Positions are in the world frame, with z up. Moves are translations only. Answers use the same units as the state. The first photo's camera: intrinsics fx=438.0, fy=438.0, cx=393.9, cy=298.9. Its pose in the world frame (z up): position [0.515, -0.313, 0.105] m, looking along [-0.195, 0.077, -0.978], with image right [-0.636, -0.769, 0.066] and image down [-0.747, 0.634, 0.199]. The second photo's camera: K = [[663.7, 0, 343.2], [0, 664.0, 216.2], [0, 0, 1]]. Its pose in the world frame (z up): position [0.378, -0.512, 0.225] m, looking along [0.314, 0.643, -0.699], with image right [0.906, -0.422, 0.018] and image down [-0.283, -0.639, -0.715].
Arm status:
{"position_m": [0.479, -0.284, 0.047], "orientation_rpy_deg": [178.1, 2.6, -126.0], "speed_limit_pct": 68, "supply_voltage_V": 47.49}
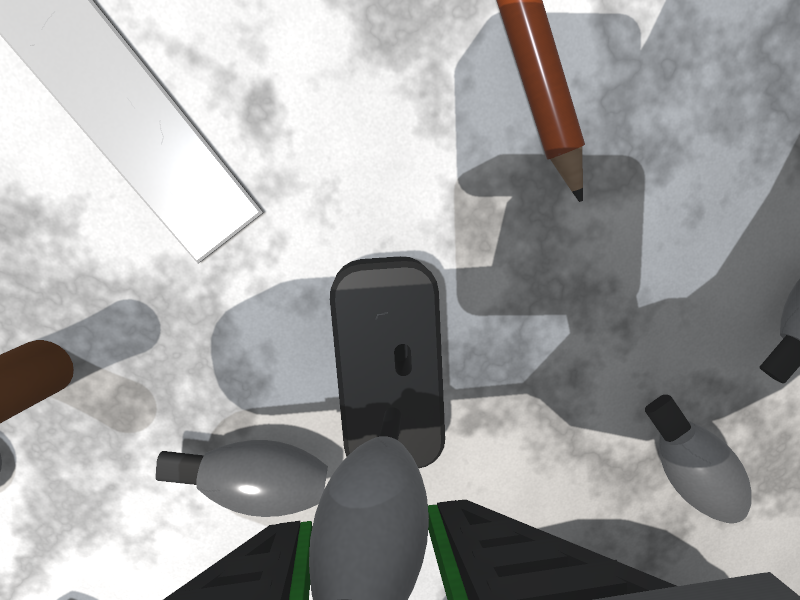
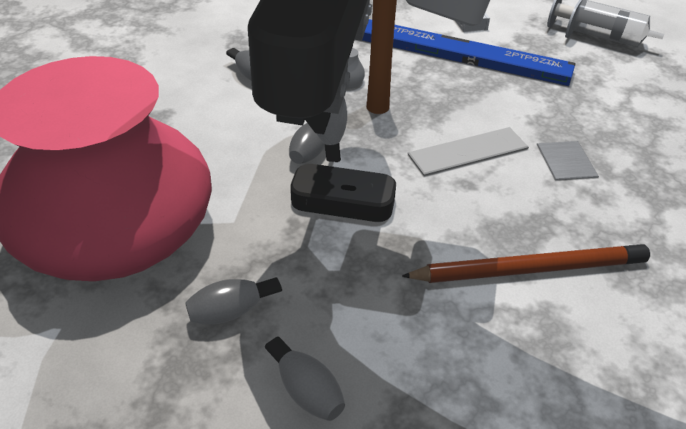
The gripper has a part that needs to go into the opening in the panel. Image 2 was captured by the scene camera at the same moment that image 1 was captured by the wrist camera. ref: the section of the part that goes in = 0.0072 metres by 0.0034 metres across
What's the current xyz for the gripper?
[0.479, -0.284, 0.047]
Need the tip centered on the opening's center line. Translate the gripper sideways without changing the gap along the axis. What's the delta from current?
[0.004, -0.008, 0.000]
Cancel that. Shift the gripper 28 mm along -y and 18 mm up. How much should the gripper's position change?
[0.000, -0.028, 0.018]
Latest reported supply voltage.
47.49 V
